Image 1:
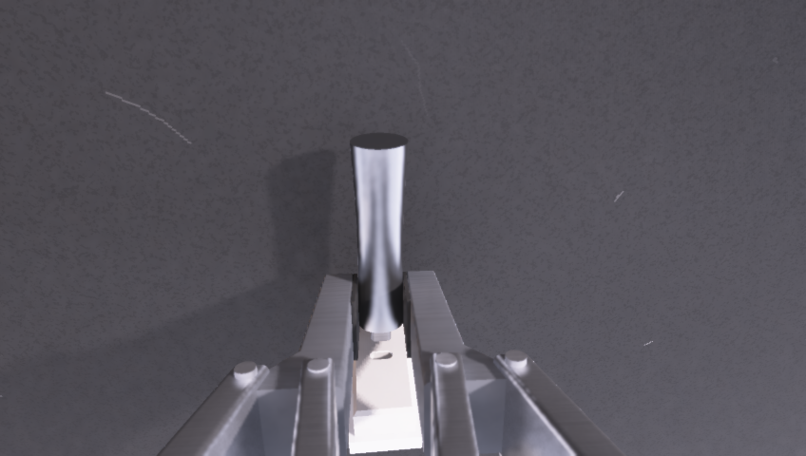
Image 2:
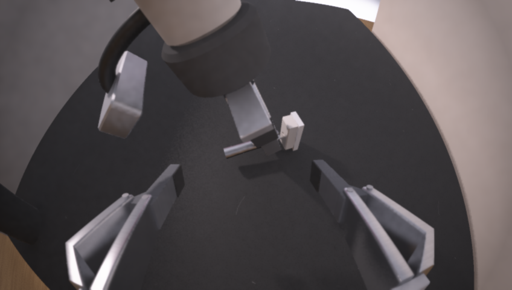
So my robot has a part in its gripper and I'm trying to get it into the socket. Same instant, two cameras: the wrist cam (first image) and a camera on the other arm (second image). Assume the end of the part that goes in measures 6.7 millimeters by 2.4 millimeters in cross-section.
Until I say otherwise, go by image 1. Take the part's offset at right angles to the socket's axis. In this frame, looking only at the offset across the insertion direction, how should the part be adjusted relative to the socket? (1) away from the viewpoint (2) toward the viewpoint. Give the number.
2
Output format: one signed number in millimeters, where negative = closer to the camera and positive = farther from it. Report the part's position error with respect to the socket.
3.5
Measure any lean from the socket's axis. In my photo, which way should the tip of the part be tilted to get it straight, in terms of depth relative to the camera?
Away from the camera
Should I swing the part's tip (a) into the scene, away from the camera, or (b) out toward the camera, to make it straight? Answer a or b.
a
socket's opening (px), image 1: (381, 355)
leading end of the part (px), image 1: (381, 338)
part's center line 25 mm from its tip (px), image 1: (380, 280)
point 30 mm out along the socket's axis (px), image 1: (379, 290)
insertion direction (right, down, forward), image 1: [-0.01, 0.80, 0.60]
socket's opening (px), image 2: (283, 134)
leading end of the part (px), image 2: (280, 136)
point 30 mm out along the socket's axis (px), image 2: (260, 140)
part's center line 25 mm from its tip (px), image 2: (261, 142)
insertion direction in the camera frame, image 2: [0.95, -0.26, 0.18]
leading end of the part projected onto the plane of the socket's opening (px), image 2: (283, 135)
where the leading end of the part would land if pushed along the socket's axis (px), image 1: (381, 346)
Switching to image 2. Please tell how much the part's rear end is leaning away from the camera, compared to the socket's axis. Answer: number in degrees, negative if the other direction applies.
4
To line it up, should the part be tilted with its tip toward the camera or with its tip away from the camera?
Tilt it 4° with its tip away from the camera.
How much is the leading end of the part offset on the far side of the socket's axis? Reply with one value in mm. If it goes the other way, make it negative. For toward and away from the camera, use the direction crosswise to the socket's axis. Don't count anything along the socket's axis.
3.0
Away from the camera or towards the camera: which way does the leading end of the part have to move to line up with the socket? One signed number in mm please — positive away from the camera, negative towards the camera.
-3.0
